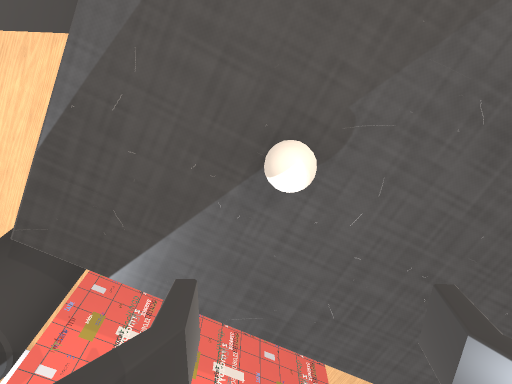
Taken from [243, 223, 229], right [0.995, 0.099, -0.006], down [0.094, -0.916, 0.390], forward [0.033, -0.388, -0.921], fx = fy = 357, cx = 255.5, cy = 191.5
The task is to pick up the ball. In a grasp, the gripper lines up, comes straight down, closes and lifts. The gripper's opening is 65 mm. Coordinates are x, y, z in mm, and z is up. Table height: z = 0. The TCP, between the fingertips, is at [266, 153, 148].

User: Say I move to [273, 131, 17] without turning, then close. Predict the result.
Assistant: It slips out as the fingers close.

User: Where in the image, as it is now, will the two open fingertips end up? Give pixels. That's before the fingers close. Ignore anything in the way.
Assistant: [239, 198] and [339, 200]

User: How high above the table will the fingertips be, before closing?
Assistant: 17 mm

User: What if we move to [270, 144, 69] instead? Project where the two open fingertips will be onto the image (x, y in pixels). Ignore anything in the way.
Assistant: [229, 217] and [359, 220]

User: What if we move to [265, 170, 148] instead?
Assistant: [196, 261] and [438, 266]
